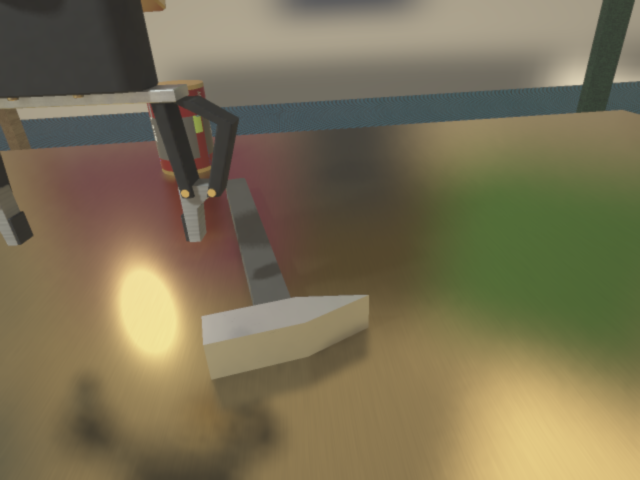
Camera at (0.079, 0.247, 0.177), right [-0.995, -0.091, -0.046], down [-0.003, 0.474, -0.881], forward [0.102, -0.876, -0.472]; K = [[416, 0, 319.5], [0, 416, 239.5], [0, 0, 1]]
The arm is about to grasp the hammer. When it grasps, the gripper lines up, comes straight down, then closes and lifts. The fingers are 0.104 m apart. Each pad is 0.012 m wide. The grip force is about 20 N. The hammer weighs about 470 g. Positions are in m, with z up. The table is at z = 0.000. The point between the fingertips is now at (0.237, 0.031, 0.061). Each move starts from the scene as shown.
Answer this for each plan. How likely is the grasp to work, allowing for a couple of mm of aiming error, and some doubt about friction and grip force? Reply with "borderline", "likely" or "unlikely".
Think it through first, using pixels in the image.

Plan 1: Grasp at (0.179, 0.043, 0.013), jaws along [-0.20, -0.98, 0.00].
Open fingertips: (154, 374) and (241, 271)
Their height above the table: 0.013 m
Way in: a finger hits the hammer at (244, 264).
Answer: unlikely

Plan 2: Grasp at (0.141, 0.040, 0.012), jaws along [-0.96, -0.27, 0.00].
Open fingertips: (180, 326) and (344, 301)
Their height above the table: 0.012 m
Way in: clear.
The fingers overlap it by 0.013 m from their tips.
Width at the pads: 0.023 m
Once gripped, the pads press on it head-on.
Weight: about 470 g
Center of mass: (270, 312), 0.004 m horizontally from the middle of where it's gripped
The pads can hold that.
Answer: likely
